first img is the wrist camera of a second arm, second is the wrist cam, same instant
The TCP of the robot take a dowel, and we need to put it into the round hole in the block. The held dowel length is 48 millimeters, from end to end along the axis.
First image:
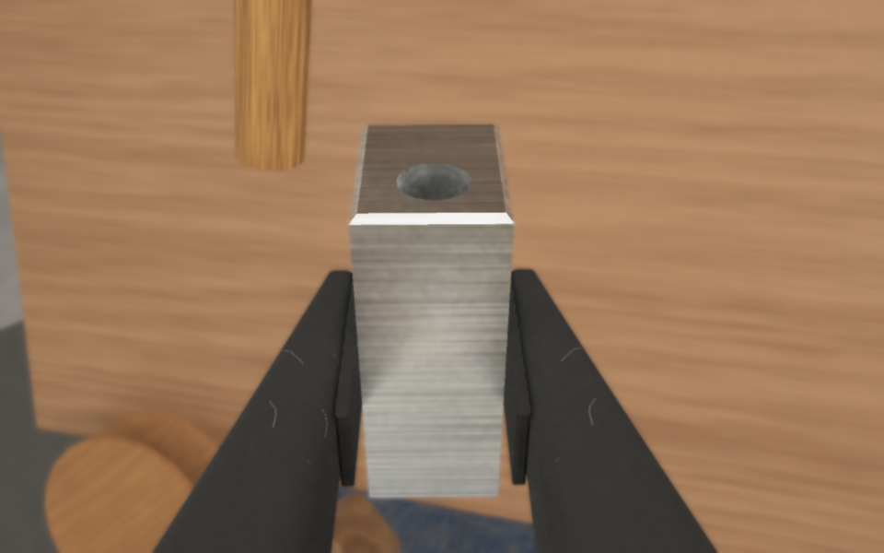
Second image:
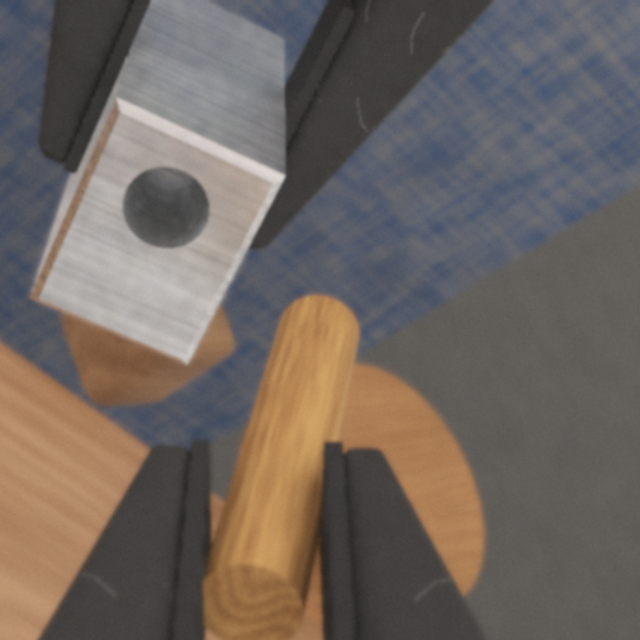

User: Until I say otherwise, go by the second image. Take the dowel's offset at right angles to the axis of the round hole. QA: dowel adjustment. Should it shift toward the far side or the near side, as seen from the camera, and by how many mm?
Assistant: Near side, 13 mm

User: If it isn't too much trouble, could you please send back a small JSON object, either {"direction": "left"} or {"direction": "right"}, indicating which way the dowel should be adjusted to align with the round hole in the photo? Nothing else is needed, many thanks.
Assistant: {"direction": "left"}

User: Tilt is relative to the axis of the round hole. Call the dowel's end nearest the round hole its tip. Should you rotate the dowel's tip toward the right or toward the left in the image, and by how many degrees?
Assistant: Toward the left, 8°

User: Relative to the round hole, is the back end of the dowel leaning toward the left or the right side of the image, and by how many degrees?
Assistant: Toward the left side, 8 degrees

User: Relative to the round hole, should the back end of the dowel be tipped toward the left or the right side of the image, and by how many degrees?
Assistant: Toward the right side, 8 degrees
